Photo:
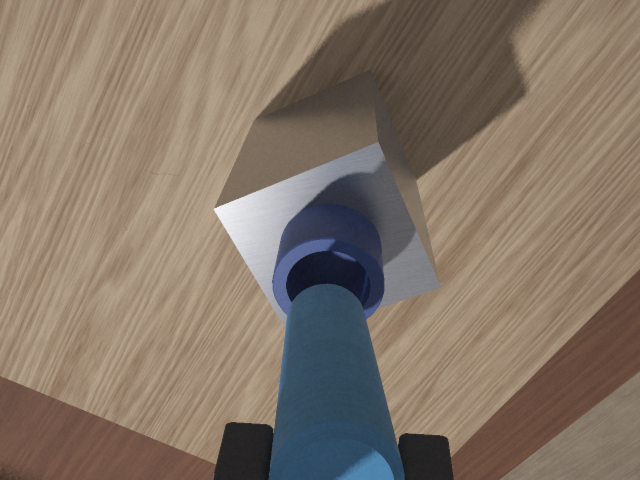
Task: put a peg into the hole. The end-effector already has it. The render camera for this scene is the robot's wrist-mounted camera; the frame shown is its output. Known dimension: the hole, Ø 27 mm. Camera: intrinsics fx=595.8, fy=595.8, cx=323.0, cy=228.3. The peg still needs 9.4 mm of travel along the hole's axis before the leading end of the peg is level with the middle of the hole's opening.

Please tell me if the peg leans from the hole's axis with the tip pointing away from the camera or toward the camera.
Away

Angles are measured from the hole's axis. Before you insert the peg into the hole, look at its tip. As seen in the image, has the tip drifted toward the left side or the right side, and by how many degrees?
The left side, 3 degrees

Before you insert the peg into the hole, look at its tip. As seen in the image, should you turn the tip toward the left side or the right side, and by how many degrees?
The right side, 3 degrees

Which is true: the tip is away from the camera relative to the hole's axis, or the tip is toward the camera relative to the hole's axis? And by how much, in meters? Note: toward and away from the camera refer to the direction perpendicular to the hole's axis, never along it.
0.006 m away

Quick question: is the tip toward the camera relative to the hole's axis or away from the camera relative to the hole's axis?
Away

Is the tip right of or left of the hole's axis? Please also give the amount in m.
0.000 m

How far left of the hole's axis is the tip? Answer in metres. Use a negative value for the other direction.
0.000

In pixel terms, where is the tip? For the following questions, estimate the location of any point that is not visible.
(325, 319)

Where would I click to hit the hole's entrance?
(328, 287)

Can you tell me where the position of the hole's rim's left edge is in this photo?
(286, 284)

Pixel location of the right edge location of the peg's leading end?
(358, 320)

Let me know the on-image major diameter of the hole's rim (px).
84

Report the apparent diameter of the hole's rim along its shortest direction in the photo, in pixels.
70

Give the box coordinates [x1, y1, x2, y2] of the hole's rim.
[286, 250, 370, 321]

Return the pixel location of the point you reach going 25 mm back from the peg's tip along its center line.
(328, 352)

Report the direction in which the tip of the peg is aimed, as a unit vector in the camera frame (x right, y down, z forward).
[-0.02, -0.21, 0.98]

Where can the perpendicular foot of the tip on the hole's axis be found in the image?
(327, 304)

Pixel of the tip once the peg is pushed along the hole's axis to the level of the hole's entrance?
(326, 301)
